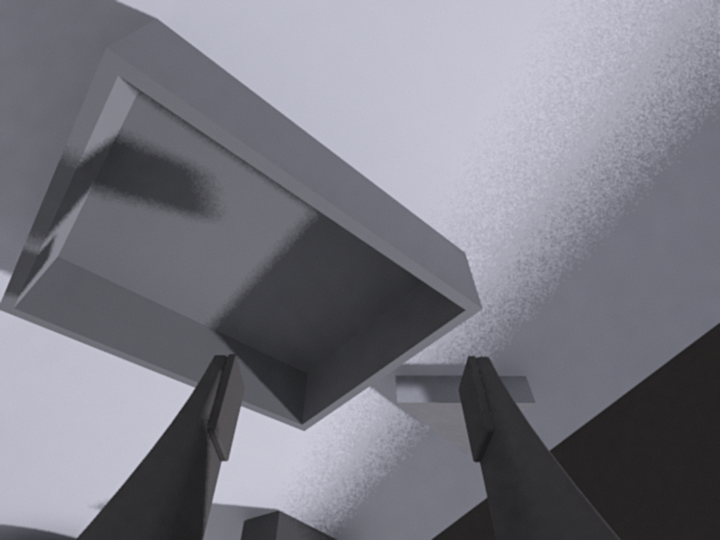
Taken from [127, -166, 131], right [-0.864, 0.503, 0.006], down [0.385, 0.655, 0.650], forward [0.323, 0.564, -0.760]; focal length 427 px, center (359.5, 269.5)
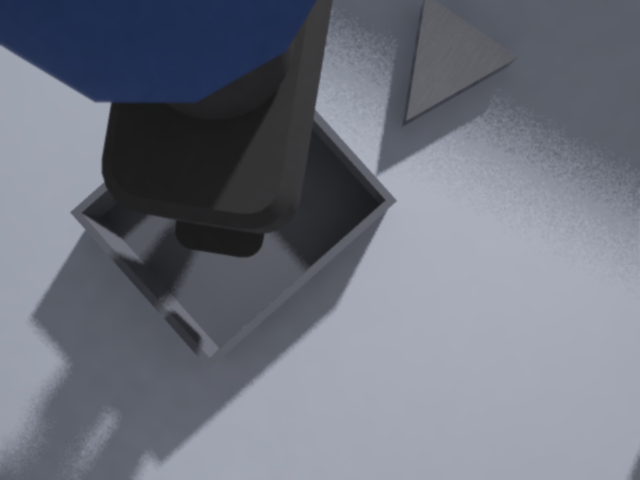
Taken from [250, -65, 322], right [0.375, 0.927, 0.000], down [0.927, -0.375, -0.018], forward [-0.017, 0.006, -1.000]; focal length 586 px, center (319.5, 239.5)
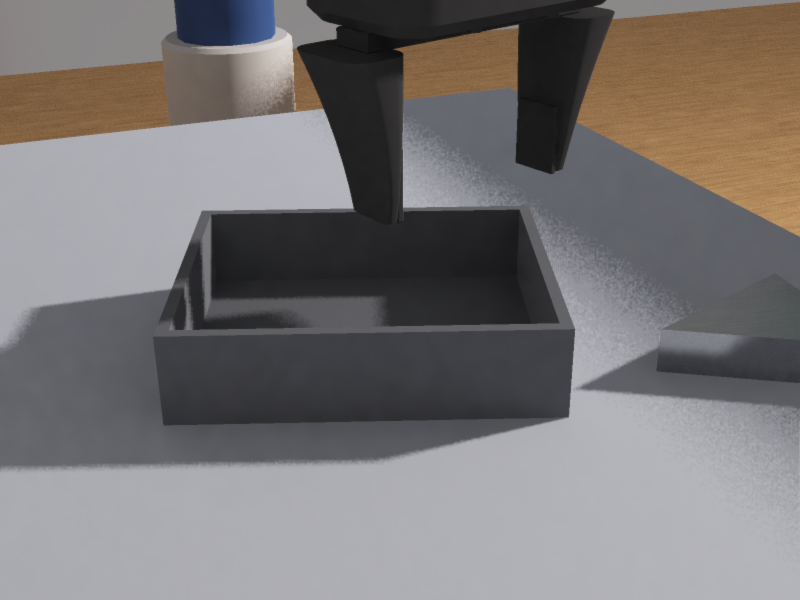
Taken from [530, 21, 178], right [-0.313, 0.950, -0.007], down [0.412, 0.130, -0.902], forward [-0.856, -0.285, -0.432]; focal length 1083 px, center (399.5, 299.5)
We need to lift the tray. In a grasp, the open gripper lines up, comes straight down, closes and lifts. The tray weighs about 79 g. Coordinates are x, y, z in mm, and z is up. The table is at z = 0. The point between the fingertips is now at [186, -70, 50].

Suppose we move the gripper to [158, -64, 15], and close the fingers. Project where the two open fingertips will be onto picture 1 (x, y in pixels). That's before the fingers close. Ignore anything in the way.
[330, 277] and [522, 278]

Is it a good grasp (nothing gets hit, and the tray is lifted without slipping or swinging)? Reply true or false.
true

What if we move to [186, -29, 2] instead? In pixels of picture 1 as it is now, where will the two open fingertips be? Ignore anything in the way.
[322, 331] and [475, 332]

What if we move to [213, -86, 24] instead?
[167, 312] and [361, 314]

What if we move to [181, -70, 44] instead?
[255, 351] and [471, 353]
